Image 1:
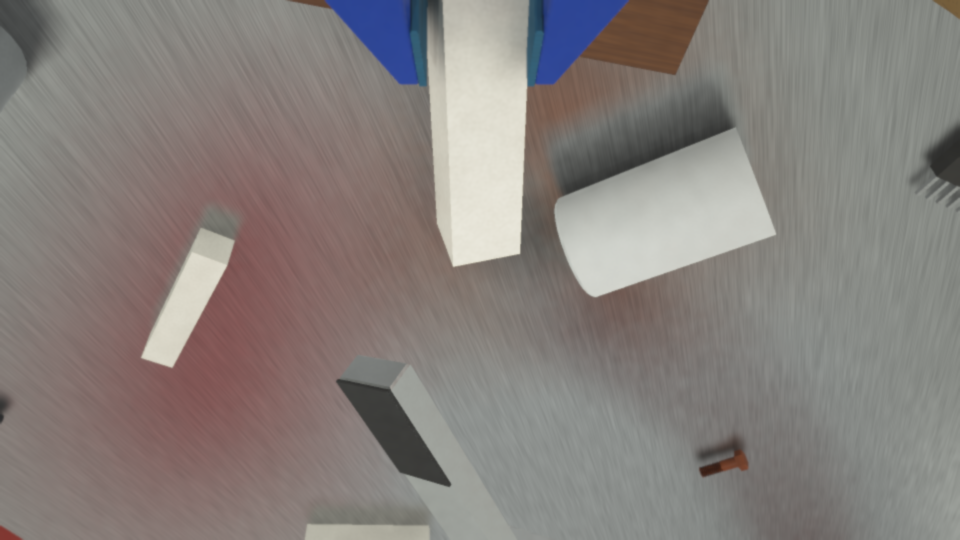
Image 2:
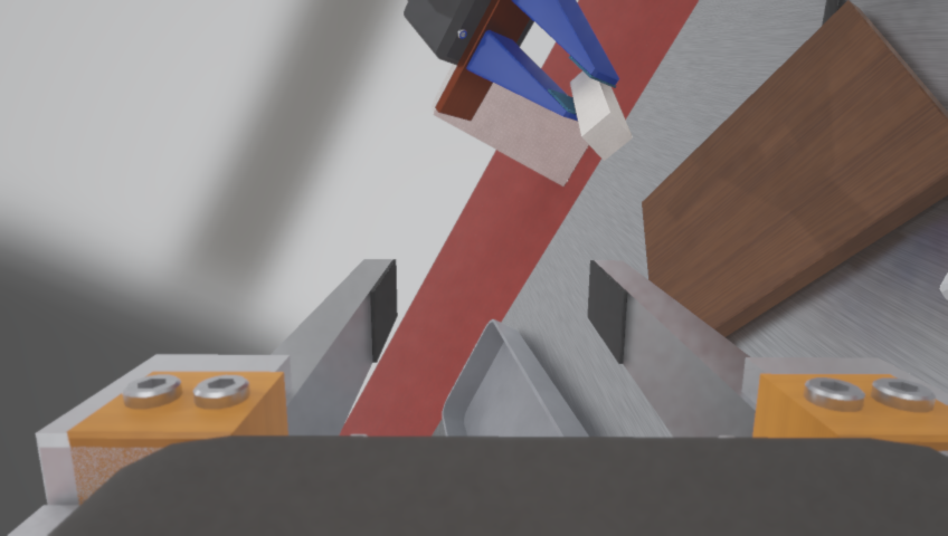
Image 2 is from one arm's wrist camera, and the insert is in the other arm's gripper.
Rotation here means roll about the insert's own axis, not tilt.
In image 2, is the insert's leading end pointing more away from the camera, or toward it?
Toward
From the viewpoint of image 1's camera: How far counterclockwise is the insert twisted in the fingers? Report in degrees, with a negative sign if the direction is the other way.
+15.5
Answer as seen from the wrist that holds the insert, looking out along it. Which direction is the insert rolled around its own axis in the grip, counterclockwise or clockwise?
Counterclockwise
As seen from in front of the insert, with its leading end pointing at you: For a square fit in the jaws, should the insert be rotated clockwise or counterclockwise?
Counterclockwise
